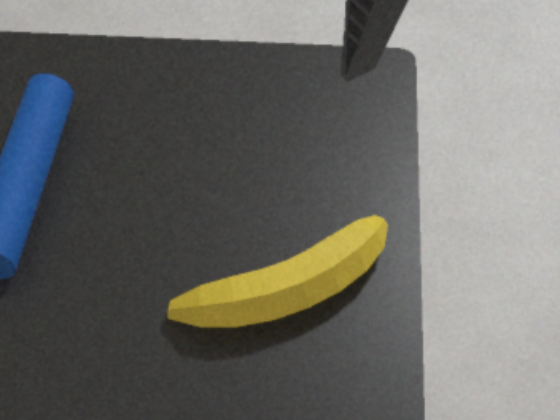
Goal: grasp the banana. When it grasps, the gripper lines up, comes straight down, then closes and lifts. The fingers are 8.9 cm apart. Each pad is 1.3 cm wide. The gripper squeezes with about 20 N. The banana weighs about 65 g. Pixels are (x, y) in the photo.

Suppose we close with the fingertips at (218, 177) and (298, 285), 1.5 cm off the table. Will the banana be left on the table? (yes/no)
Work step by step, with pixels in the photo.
Way in: a finger hits the banana at (298, 275).
Answer: yes
